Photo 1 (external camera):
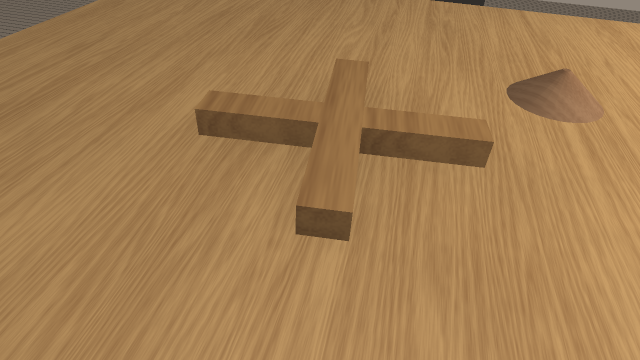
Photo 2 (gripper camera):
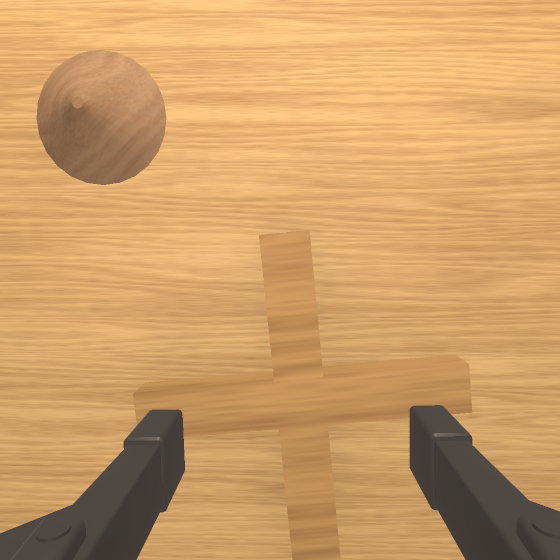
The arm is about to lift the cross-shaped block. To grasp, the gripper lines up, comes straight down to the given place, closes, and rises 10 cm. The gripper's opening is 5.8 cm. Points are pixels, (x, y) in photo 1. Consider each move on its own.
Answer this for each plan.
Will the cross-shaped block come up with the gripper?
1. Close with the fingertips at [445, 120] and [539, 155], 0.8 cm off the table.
No.
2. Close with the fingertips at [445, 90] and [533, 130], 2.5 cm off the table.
No.
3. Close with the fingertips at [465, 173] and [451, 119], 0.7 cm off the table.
Yes.
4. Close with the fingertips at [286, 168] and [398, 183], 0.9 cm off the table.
Yes.
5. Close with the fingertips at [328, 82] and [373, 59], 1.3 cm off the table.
No.
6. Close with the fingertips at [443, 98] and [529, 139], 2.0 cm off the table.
No.
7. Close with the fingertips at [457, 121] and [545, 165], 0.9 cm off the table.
No.
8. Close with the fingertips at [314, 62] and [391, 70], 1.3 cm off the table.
Yes.
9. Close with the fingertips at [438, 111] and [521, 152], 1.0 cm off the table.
No.
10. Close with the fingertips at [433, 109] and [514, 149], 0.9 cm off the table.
No.
